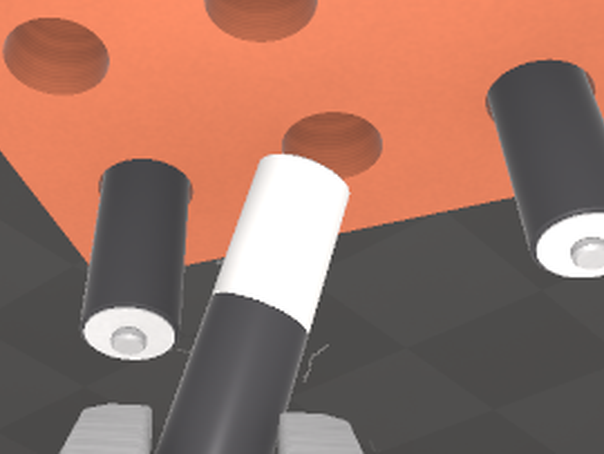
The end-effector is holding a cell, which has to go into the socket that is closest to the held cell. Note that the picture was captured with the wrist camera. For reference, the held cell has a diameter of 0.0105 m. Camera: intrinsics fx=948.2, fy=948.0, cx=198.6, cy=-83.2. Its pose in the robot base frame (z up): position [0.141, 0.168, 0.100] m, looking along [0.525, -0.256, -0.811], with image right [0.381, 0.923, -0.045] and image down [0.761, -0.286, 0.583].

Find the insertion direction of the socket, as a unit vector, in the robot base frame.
[0.00, 0.00, -1.00]
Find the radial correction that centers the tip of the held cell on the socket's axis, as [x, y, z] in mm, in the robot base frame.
[-0.3, 3.5, 0.0]
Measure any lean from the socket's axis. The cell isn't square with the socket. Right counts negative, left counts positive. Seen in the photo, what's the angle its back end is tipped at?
20°
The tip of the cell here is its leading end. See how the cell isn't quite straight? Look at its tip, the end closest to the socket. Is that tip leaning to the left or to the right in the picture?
Right
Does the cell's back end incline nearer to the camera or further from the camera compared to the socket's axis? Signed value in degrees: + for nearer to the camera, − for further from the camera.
-14
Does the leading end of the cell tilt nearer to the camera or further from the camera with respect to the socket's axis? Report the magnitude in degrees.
nearer, 14°
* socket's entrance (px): (331, 146)
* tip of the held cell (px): (304, 176)
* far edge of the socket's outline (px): (333, 179)
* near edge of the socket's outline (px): (329, 112)
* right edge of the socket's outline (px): (382, 144)
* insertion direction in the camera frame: [0.04, -0.58, 0.81]
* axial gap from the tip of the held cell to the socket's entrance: 3 mm
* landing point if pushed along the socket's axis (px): (303, 155)
